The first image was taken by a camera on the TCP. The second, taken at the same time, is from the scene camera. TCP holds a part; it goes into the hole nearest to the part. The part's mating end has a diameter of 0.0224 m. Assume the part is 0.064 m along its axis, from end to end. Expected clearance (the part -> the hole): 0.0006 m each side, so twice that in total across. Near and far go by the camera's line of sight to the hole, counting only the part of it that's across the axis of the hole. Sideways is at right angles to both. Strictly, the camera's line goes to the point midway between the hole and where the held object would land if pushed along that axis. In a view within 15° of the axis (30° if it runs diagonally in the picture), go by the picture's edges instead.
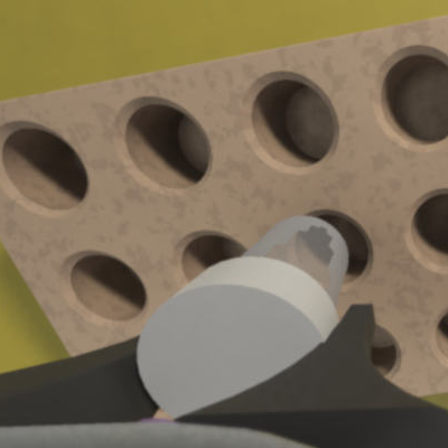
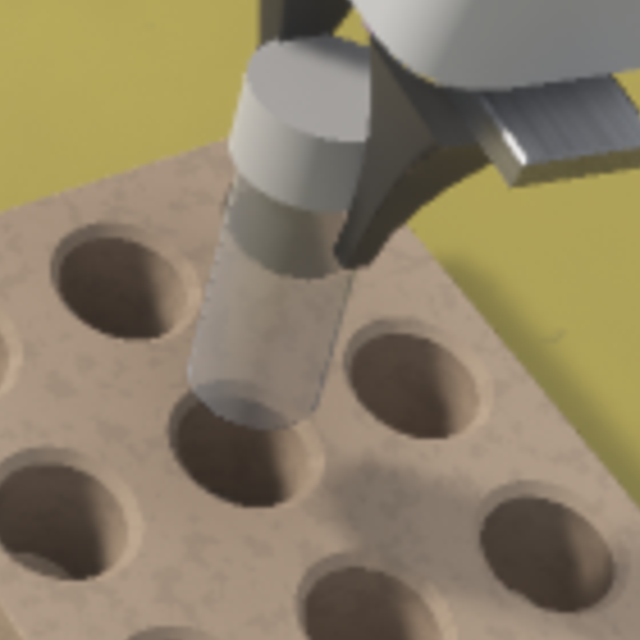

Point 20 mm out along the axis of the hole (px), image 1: [310, 272]
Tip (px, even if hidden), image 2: [253, 386]
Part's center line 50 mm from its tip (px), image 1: [262, 329]
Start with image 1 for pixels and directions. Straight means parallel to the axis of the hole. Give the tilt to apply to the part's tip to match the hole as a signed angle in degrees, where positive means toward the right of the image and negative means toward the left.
+9.4°
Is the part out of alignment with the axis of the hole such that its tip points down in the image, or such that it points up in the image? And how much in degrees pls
Down, 0.7 degrees
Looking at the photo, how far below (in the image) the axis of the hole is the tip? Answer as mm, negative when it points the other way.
-4.6
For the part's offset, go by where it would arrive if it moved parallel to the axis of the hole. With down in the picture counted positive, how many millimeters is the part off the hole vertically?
-4.6 mm
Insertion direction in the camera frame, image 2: [-0.17, 0.69, 0.70]
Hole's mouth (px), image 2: [245, 444]
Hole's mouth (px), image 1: [330, 252]
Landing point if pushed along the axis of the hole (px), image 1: [326, 238]
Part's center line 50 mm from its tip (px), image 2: [314, 156]
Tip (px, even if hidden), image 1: [307, 255]
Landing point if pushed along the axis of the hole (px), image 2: [223, 451]
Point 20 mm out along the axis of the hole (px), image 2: [278, 373]
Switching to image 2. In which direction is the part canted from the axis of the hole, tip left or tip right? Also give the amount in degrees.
Right, 7.0 degrees
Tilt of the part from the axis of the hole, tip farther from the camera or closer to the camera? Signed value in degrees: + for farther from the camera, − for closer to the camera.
-6.3
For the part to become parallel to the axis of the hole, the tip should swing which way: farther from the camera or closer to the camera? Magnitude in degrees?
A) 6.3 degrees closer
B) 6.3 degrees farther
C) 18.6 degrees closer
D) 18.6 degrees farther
B
